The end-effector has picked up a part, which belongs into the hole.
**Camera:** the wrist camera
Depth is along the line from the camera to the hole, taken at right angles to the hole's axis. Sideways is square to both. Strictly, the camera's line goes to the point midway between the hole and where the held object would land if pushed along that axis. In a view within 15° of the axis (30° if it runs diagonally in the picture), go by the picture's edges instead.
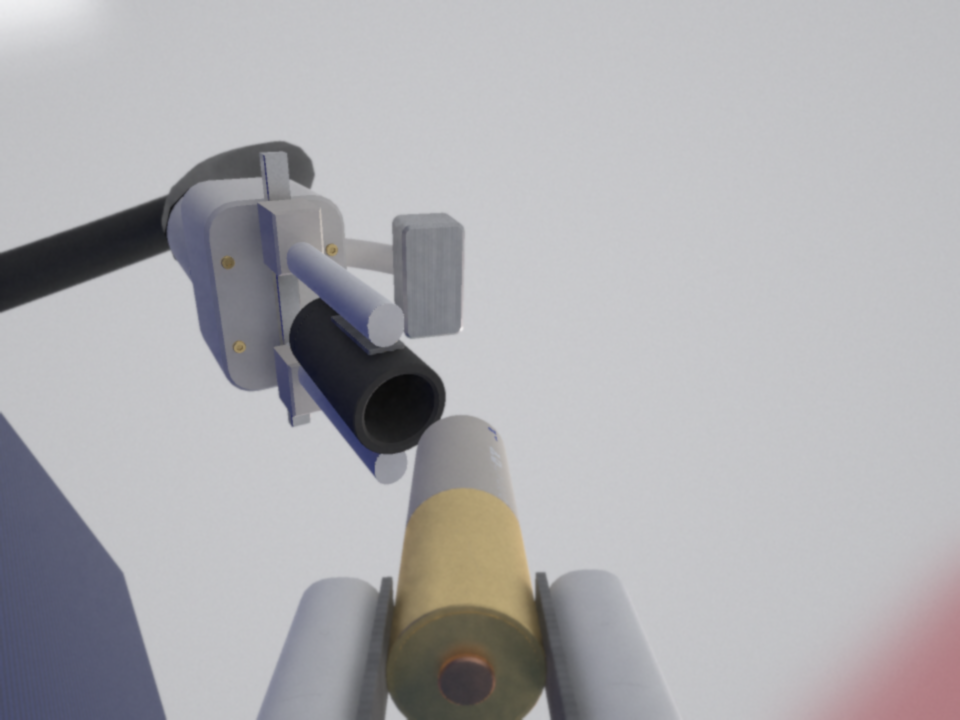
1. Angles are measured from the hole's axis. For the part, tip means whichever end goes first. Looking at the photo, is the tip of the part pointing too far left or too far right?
It's pointing too far right.
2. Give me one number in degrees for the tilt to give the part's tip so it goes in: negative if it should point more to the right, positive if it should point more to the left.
+16°
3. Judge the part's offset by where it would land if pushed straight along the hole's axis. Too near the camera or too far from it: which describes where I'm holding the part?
Too near the camera.
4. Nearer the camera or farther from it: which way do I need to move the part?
Farther from it.
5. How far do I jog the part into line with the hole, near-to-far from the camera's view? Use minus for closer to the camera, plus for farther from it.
+4.4 mm
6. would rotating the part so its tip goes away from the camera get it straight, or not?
no
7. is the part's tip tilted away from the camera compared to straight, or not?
yes
